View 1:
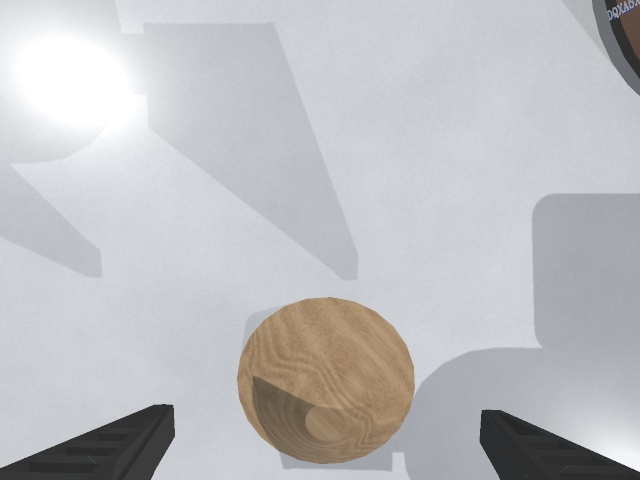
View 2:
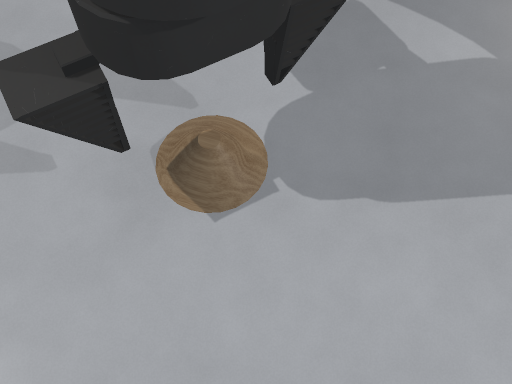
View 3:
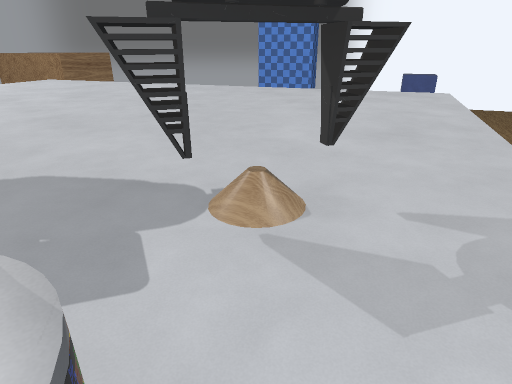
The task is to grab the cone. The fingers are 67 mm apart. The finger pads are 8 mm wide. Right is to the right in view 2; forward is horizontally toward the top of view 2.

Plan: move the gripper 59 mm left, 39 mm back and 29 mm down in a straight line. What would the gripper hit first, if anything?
The cone
